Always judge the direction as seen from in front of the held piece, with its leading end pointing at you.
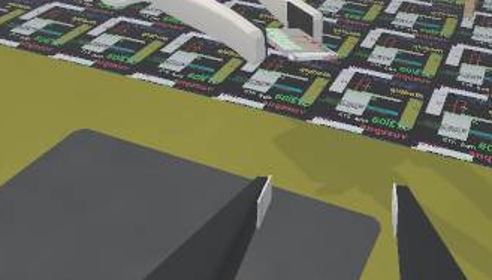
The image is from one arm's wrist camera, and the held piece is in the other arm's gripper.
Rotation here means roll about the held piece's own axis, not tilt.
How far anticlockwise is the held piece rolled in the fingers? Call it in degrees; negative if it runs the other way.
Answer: -16
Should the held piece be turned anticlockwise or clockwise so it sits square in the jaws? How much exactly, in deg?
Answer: 16° anticlockwise
